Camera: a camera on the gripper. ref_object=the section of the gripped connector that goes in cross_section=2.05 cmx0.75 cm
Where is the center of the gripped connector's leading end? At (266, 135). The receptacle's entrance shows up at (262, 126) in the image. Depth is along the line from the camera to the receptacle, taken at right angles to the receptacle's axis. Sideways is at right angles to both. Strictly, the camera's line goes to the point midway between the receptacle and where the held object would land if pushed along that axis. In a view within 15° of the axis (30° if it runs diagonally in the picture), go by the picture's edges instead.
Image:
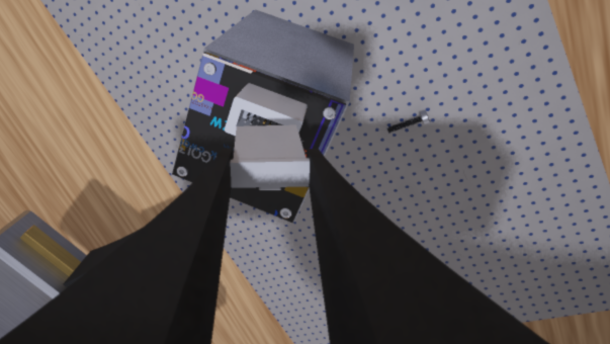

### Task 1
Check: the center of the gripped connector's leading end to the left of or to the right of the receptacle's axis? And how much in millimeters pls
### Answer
Right, 3 mm
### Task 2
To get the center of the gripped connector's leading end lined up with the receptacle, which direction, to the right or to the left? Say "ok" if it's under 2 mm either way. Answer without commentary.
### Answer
Left
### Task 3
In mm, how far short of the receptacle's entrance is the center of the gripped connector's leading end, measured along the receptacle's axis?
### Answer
23 mm
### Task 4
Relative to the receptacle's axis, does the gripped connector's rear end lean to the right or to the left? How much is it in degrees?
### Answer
Right, 12 degrees
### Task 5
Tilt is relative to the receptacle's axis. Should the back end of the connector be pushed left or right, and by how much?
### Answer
Left, 12°
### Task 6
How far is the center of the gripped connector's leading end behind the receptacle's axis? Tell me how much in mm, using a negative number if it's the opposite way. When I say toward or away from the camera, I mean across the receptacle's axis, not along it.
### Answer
-8
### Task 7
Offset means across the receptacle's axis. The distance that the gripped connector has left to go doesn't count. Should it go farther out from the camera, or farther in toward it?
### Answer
Farther out from the camera, 8 mm.
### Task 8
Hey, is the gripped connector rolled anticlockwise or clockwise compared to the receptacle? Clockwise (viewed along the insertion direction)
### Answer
Anticlockwise
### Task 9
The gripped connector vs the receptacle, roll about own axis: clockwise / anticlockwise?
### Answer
Anticlockwise
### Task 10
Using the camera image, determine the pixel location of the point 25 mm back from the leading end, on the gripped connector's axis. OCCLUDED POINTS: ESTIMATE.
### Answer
(269, 168)
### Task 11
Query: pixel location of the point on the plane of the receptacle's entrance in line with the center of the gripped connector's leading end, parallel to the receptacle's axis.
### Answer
(276, 114)
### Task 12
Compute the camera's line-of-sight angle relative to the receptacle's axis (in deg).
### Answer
23 degrees
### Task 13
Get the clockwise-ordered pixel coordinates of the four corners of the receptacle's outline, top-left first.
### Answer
(241, 109), (289, 127), (283, 144), (235, 126)
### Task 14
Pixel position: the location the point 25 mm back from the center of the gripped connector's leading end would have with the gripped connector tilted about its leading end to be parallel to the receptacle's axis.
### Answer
(250, 166)
